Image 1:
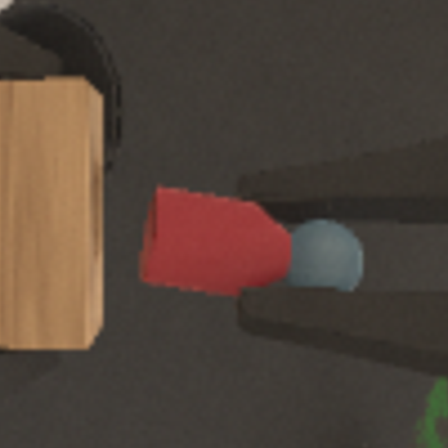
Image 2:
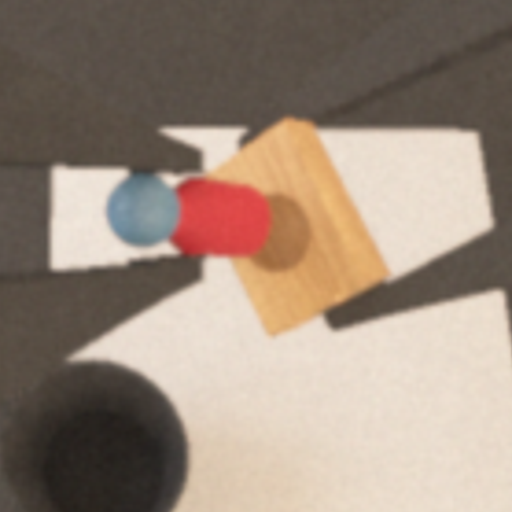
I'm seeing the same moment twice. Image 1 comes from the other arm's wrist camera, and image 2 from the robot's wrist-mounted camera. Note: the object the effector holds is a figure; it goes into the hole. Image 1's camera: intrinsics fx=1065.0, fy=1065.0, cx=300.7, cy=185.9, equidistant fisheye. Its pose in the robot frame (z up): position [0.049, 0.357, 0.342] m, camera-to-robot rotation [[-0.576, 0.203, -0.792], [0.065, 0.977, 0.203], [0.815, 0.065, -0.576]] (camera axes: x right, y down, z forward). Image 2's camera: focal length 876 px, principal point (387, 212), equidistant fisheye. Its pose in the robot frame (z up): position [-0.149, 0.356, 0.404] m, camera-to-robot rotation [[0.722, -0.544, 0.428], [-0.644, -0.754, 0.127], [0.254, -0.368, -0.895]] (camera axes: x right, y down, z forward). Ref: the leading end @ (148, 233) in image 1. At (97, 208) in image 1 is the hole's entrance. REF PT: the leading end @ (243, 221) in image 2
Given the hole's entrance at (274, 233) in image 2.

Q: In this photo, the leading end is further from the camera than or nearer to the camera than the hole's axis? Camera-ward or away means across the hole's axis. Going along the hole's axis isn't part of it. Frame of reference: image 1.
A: further
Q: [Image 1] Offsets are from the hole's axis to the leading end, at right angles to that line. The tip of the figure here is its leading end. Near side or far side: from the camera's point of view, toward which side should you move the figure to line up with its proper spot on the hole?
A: Near side
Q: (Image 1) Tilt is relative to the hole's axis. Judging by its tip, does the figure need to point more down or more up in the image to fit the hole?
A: down
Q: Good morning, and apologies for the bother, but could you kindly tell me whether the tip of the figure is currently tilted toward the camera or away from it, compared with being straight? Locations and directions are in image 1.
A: Toward
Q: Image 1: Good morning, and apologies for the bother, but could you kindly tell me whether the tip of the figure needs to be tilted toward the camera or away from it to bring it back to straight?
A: Away
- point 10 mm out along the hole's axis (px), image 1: (152, 208)
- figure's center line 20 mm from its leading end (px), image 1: (254, 251)
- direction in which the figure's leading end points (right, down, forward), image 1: [-0.96, -0.17, -0.23]
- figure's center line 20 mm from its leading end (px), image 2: (185, 215)
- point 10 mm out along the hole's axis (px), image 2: (255, 234)
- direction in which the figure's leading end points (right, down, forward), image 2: [0.51, 0.07, 0.86]
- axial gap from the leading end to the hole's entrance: 0.009 m
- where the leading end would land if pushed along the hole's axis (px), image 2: (261, 220)
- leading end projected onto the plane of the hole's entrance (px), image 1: (97, 233)
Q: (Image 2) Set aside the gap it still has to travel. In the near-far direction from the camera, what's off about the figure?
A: It's too far from the camera.
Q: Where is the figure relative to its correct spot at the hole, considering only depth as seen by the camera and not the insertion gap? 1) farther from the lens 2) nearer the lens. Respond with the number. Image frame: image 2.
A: 1
